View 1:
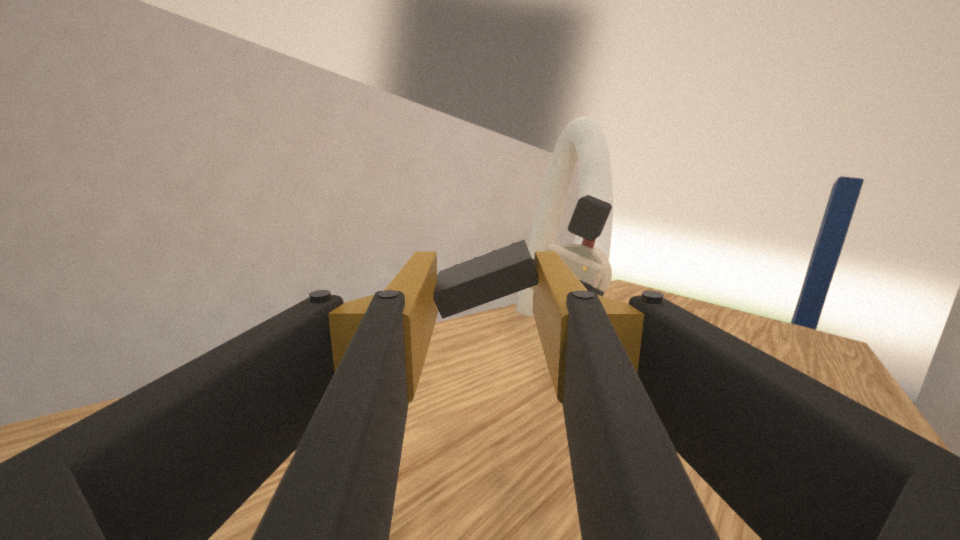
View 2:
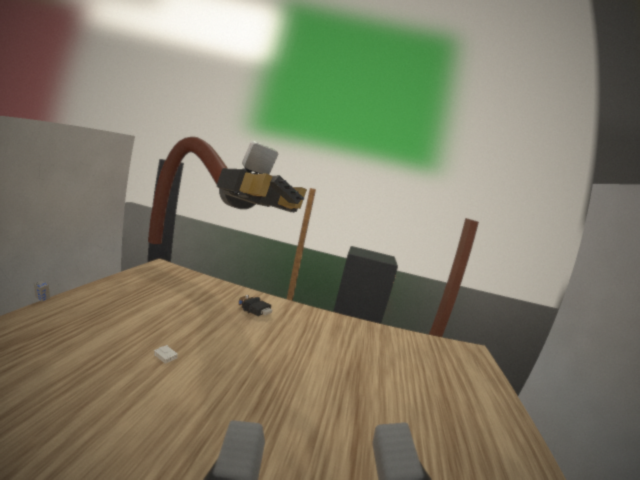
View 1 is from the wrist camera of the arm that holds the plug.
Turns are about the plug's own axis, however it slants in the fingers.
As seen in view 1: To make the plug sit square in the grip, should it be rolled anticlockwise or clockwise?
clockwise
